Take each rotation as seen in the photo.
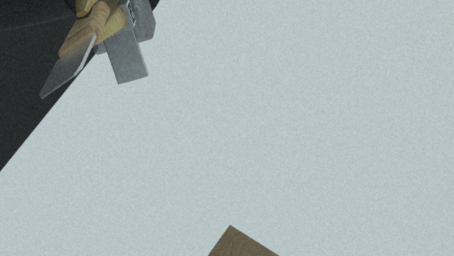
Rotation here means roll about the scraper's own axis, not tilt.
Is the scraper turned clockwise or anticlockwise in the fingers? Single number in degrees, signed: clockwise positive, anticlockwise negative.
-19
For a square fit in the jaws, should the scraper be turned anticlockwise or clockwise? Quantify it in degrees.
Clockwise, 19°
